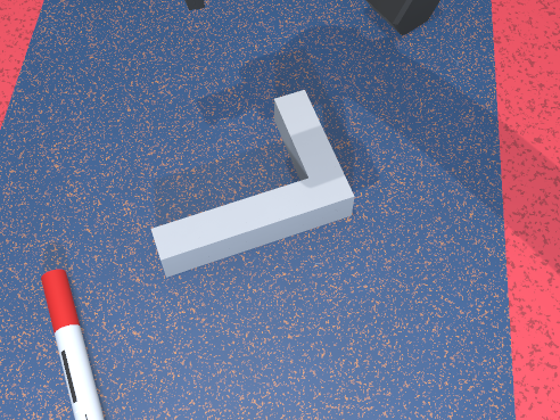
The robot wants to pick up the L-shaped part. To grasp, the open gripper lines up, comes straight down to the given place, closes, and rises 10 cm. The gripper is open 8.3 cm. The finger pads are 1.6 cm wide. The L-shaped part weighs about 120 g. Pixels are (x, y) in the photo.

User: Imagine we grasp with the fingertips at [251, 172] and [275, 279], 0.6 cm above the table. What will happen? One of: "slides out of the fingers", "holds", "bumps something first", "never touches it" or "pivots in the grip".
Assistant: holds
